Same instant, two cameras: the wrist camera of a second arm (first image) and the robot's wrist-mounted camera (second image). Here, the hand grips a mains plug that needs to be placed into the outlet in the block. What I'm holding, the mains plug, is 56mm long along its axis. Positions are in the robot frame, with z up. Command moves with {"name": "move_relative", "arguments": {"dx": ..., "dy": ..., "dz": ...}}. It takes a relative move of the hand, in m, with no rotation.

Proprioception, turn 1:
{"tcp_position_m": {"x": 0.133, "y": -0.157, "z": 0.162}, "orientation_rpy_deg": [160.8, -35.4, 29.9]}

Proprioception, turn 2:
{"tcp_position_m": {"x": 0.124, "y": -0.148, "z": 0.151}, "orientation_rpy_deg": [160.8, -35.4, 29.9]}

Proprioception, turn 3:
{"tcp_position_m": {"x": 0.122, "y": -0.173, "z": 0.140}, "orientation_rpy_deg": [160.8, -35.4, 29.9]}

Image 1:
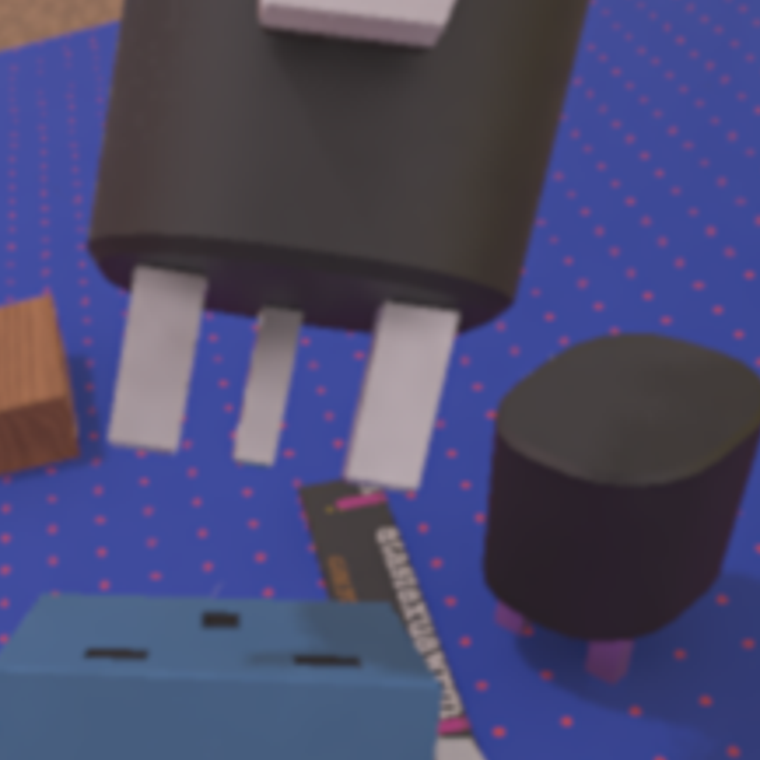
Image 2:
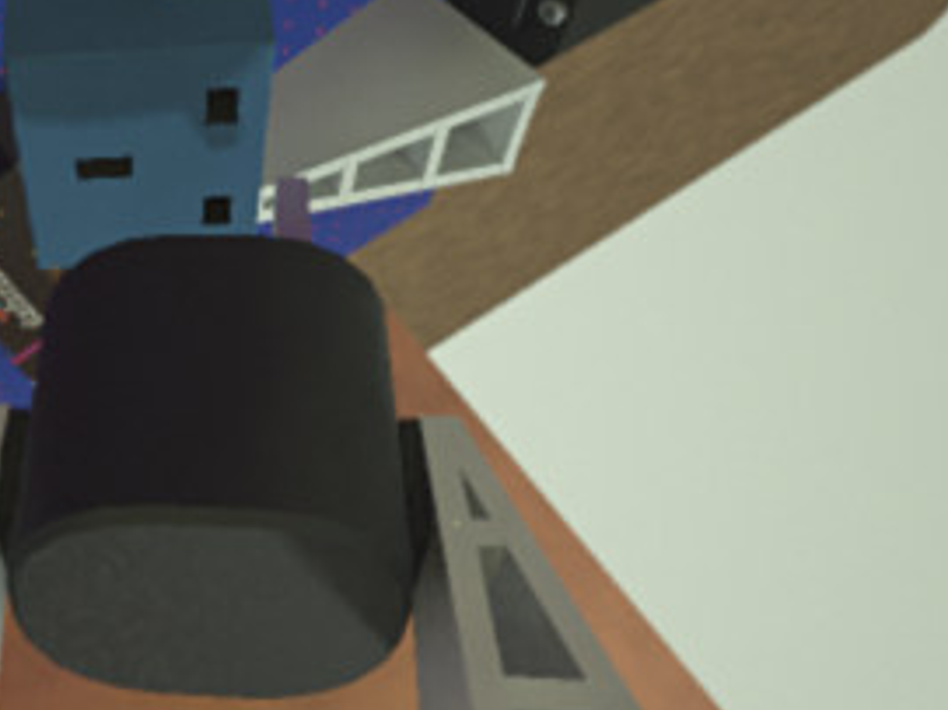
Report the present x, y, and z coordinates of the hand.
{"x": 0.122, "y": -0.173, "z": 0.140}

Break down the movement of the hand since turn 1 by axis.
{"x": -0.011, "y": -0.016, "z": -0.022}

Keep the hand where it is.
{"name": "move_relative", "arguments": {"dx": 0.000, "dy": 0.000, "dz": 0.000}}
